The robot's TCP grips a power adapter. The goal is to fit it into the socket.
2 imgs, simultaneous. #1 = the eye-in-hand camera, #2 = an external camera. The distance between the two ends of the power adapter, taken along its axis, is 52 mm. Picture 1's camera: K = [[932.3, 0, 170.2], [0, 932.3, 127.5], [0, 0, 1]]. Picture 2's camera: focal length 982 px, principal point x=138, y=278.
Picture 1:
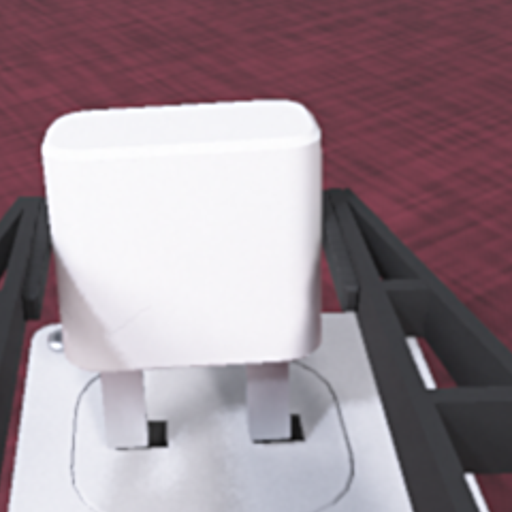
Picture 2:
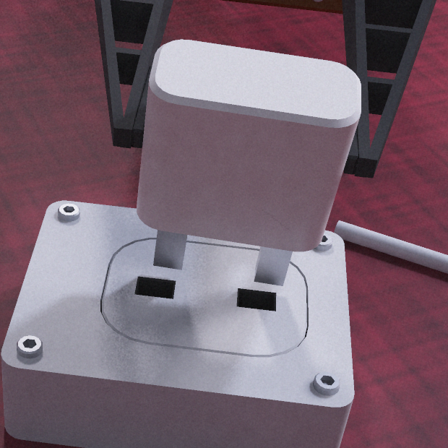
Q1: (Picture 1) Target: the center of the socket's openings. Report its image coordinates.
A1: x=209, y=431
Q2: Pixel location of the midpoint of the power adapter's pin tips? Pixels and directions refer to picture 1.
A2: x=198, y=437
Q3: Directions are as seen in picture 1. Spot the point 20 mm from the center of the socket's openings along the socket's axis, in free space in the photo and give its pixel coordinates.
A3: x=209, y=334
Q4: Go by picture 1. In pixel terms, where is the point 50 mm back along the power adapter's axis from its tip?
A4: x=180, y=136
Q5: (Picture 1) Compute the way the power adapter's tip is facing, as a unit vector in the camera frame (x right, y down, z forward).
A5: [0.06, 0.95, 0.32]
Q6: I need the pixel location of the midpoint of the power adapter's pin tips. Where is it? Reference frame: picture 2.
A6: x=218, y=270
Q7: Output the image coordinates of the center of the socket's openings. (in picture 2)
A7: x=205, y=293
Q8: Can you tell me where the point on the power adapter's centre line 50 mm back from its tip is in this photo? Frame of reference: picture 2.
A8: x=255, y=86
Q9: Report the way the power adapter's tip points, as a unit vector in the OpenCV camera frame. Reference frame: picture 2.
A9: [-0.07, 0.65, 0.75]
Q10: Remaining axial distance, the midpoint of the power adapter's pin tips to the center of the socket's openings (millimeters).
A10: 3 mm
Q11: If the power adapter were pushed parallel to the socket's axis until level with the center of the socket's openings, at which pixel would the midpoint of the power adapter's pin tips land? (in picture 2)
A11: x=216, y=281
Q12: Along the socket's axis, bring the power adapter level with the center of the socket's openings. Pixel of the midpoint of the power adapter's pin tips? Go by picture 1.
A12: x=198, y=452
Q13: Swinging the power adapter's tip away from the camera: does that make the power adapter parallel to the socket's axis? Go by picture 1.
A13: Yes
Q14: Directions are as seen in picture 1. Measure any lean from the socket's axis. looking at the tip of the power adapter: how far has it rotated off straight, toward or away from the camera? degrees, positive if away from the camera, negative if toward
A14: -8°
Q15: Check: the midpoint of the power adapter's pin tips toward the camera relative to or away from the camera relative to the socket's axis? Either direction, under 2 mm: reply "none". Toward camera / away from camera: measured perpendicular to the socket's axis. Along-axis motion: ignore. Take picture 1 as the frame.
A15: Toward
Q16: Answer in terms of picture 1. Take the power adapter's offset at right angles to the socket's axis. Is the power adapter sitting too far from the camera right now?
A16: No
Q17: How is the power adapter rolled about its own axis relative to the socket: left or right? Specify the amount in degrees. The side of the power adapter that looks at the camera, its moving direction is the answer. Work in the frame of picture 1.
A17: Left, 1 deg
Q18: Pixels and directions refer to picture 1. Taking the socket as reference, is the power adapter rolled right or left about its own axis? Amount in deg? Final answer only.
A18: Left, 1 deg
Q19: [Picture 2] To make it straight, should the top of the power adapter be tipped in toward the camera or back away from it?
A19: It should be tipped 8 degrees back away from the camera.
